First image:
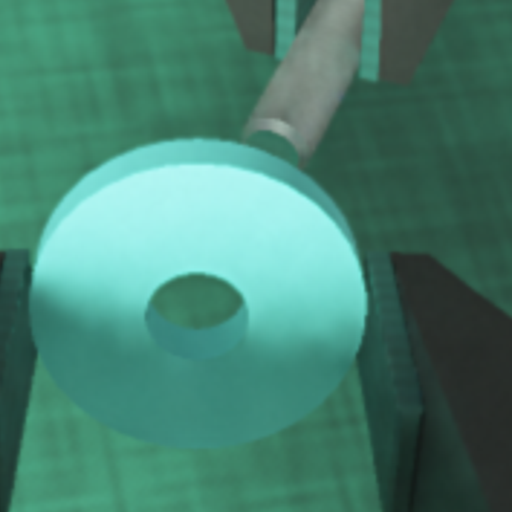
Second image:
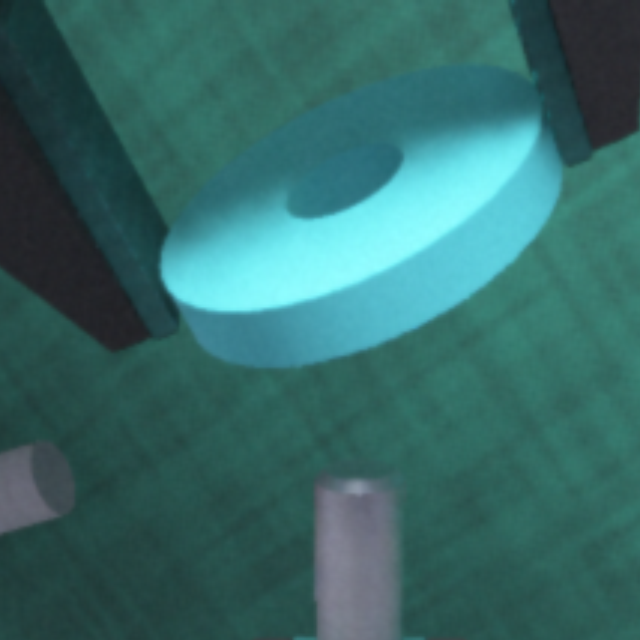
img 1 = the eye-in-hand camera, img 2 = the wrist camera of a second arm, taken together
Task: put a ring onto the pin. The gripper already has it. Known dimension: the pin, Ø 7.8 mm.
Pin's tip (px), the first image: (271, 152)
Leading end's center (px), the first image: (197, 287)
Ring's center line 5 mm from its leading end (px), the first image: (197, 314)
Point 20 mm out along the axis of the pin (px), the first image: (198, 286)
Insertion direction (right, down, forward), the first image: [0.40, -0.74, 0.55]
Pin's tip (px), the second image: (359, 469)
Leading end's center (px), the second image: (370, 240)
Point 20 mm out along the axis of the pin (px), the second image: (359, 225)
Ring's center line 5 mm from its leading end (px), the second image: (346, 186)
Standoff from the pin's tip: 19 mm
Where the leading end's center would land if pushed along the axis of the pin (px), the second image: (369, 461)
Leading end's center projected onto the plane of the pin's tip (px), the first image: (264, 165)
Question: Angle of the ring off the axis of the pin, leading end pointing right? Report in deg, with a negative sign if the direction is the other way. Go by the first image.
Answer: -14
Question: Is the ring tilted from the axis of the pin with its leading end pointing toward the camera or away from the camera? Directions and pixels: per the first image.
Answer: Away
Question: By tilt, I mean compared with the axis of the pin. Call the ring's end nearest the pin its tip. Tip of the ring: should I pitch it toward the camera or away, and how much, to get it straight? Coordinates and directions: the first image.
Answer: Toward, 25°
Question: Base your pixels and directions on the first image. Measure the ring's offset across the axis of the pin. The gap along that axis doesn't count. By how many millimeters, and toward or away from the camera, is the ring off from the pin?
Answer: 2 mm away from the camera.
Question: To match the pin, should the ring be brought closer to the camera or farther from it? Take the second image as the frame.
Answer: Closer
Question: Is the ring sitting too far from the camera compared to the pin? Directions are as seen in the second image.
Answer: Yes
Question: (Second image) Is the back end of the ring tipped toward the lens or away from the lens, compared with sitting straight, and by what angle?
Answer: Toward the lens, 19°
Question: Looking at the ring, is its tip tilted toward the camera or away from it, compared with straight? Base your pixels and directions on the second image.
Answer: away
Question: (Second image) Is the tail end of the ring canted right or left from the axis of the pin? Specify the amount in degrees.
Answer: 23 deg left
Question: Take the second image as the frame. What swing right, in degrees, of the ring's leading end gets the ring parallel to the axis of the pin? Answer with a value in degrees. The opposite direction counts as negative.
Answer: -23
